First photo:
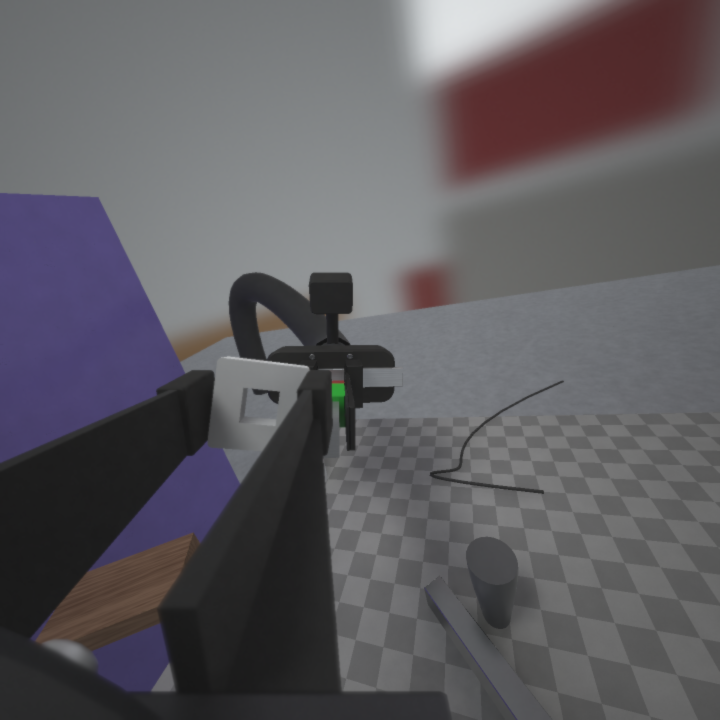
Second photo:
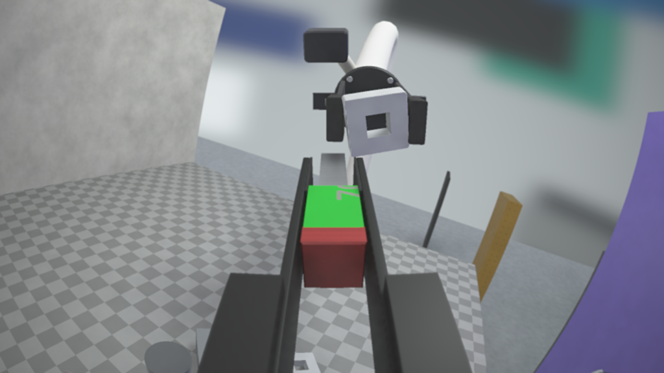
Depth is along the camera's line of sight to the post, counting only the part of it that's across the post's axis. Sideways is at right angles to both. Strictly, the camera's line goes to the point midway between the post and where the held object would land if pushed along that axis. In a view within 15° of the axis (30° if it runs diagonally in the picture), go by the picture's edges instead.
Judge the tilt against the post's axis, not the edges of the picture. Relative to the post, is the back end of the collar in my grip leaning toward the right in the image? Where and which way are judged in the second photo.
No
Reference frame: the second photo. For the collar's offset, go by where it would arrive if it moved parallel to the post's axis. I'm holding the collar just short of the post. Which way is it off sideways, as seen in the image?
Right.
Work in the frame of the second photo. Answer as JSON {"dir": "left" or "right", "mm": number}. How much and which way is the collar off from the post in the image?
{"dir": "right", "mm": 29}
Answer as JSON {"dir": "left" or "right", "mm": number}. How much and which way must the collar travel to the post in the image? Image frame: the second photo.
{"dir": "left", "mm": 29}
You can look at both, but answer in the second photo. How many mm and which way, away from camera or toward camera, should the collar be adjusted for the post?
16 mm away from the camera.
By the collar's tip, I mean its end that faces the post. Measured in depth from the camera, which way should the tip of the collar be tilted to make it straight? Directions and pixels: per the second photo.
Toward the camera
